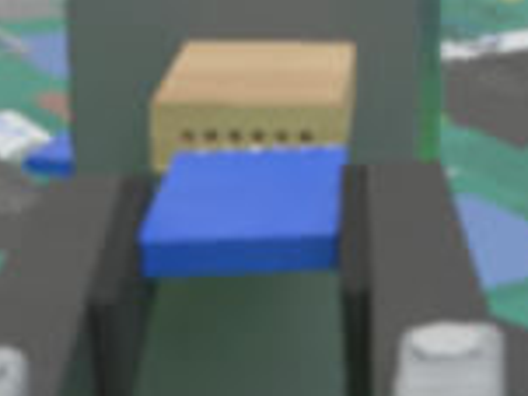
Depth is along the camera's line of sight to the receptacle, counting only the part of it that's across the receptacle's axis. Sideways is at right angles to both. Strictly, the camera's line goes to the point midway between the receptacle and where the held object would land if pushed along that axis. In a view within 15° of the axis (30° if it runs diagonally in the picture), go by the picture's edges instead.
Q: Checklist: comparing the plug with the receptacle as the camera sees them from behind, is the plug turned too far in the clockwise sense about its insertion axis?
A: No

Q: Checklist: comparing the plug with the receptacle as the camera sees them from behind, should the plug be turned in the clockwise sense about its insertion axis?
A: Yes

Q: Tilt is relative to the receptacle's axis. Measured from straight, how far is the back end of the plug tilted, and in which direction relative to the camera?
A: 2°, toward the camera

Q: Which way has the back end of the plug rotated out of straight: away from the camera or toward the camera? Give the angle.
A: Toward the camera, 2°

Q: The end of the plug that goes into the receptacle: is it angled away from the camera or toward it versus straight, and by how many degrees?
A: Away from the camera, 2°

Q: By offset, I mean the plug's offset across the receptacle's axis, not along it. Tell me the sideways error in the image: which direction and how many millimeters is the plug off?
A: Right, 2 mm

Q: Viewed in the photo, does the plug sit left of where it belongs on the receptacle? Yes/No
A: No

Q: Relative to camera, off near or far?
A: Near

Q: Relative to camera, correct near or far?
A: Far
